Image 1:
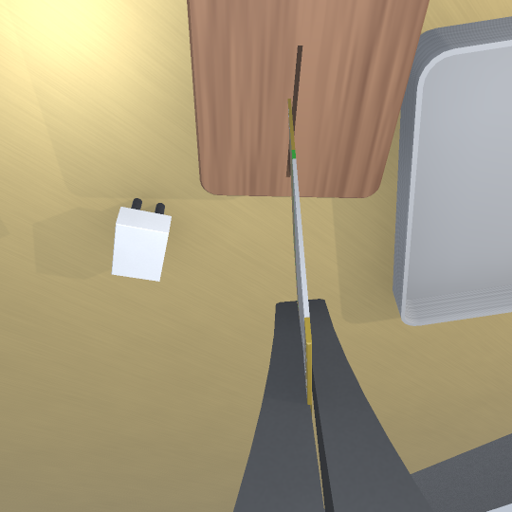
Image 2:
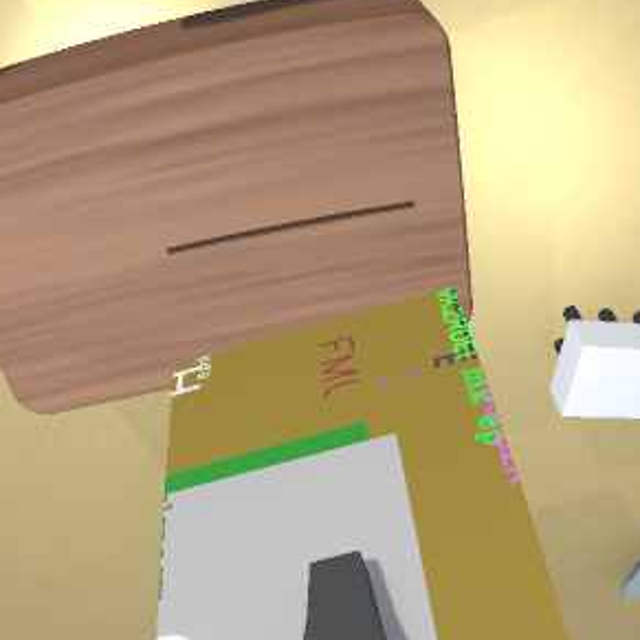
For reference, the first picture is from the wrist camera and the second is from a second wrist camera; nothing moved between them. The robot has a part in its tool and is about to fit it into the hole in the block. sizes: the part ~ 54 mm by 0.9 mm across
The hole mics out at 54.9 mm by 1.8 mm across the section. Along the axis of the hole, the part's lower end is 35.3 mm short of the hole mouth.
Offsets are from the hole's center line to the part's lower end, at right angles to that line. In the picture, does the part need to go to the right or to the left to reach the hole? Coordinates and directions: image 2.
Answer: It needs to go to the left.

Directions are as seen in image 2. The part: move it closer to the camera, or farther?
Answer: Closer

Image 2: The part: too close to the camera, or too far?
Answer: Too far

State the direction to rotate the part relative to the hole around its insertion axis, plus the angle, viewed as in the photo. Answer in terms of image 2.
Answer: clockwise, 7°

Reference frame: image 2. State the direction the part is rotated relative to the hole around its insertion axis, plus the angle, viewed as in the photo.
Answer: counterclockwise, 7°

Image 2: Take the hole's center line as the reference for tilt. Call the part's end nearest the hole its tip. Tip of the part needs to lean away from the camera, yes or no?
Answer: Yes

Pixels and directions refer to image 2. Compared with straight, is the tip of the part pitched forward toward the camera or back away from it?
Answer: The tip is pitched forward toward the camera.
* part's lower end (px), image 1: [292, 174]
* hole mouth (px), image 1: [293, 118]
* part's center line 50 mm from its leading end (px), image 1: [300, 286]
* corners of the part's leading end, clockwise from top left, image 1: [287, 102], [290, 102], [295, 231], [293, 231]
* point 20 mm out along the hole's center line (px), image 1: [298, 145]
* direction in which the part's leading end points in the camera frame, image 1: [-0.06, -0.70, 0.71]
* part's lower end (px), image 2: [311, 327]
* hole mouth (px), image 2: [289, 226]
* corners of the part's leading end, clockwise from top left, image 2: [181, 363], [446, 288], [447, 292], [182, 367]
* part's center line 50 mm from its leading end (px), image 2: [336, 541]
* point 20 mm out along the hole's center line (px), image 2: [293, 272]
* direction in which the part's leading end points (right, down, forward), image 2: [-0.10, -0.73, 0.68]
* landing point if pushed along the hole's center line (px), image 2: [301, 237]
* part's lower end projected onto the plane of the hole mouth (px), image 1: [284, 123]

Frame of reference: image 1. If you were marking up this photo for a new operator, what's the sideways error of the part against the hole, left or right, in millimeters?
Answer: Left, 3.6 mm

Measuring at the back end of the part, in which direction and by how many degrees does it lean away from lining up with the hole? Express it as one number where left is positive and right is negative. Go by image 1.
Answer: +2°

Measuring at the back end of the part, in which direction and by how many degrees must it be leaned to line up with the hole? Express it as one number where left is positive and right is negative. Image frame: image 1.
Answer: -2°
